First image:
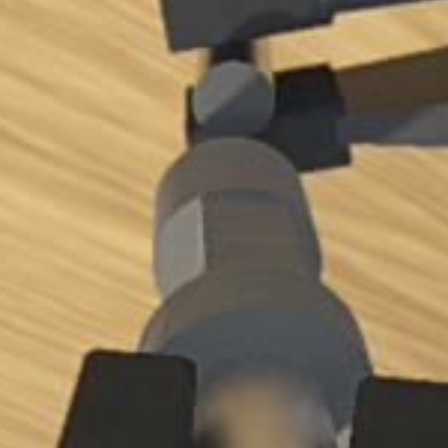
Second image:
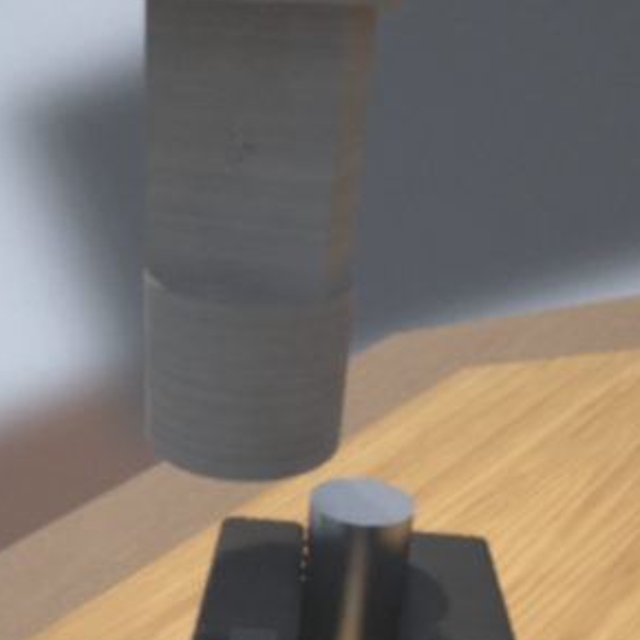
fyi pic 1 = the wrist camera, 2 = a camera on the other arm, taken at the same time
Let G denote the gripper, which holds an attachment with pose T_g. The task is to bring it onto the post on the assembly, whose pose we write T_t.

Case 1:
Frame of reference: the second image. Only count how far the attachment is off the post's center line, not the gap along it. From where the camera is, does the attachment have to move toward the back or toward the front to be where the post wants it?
front
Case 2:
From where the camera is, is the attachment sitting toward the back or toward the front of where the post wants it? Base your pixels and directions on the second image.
back
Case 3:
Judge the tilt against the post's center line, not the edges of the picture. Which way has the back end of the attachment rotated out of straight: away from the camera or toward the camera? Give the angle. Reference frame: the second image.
Toward the camera, 4°
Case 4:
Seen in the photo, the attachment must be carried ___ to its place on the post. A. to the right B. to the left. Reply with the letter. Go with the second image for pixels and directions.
A
